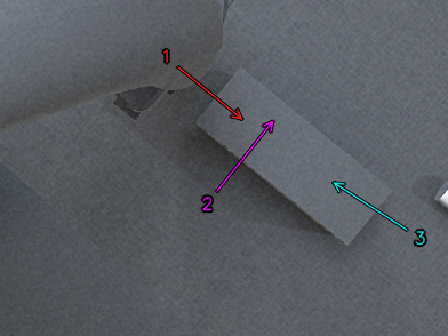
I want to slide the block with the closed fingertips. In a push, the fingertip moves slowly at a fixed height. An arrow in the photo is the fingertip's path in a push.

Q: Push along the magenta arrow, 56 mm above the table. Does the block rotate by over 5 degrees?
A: Yes
